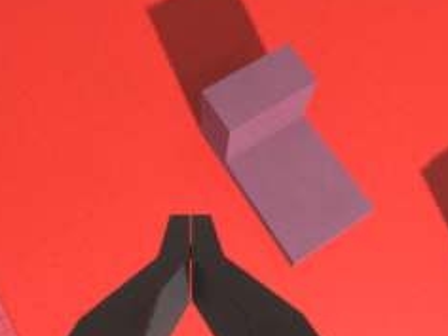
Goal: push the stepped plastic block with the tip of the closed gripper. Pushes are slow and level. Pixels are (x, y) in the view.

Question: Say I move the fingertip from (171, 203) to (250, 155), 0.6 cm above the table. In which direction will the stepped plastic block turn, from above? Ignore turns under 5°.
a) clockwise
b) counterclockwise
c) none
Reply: c
